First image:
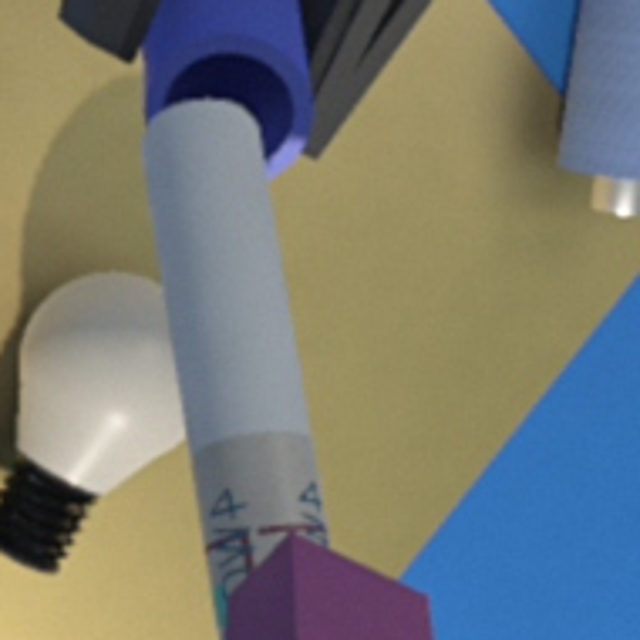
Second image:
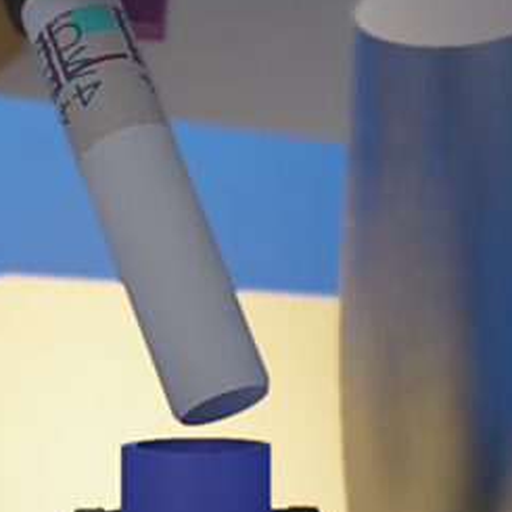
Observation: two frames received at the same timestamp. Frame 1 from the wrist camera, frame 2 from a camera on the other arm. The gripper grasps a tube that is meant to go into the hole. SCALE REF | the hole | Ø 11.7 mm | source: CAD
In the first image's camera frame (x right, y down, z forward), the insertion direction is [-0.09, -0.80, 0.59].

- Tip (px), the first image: (197, 129)
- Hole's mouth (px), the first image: (228, 114)
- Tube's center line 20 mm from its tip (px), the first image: (234, 349)
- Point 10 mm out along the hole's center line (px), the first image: (234, 181)
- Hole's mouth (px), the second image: (195, 444)
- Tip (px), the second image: (224, 407)
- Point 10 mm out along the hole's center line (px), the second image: (194, 341)
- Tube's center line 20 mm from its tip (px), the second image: (155, 229)
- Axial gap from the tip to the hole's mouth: 4 mm
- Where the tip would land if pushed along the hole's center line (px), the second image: (224, 443)
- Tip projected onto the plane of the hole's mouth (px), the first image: (196, 106)
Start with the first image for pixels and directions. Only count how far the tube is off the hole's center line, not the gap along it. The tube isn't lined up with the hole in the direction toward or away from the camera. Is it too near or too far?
Too near
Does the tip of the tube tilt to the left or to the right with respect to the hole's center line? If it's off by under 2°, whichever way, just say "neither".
Left
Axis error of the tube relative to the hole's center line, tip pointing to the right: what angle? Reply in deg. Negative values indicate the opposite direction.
-5
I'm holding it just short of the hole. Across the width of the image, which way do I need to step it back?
To the right.
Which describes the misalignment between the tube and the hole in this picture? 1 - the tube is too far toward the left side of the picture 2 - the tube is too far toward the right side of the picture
1
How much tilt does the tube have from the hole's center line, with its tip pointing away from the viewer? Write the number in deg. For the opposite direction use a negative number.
-29
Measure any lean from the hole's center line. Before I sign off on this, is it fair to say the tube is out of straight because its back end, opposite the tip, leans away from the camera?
Yes
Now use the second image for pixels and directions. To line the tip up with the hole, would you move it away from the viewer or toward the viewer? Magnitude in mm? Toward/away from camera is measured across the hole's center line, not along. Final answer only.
Toward, 1 mm
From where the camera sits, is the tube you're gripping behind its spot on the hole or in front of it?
Behind
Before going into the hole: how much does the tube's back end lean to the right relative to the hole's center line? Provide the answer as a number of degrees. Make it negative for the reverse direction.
-20
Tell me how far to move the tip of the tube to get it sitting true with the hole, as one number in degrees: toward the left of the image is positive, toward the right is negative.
20°
